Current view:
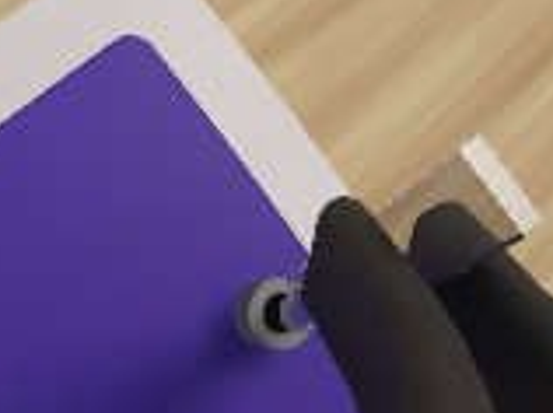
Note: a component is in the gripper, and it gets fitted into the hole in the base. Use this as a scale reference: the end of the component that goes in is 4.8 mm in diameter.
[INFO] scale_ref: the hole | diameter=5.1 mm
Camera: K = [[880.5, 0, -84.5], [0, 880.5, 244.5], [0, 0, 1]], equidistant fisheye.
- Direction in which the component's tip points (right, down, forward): [0.04, 0.28, 0.96]
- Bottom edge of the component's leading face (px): (297, 332)
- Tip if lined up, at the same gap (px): (295, 313)
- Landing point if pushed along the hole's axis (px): (282, 314)
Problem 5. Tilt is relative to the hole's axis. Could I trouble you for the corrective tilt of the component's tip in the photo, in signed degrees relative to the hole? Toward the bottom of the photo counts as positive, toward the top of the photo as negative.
-12°
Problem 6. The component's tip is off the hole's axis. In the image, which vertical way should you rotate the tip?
Up
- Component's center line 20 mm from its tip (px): (362, 274)
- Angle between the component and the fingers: 44 deg
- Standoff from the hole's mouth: 5.2 mm
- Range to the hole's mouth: 11.9 cm
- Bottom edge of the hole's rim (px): (282, 332)
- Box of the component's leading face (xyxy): [278, 295, 312, 332]
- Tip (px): (295, 314)
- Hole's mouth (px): (282, 313)
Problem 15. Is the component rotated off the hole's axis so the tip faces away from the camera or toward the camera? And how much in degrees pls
1 deg toward
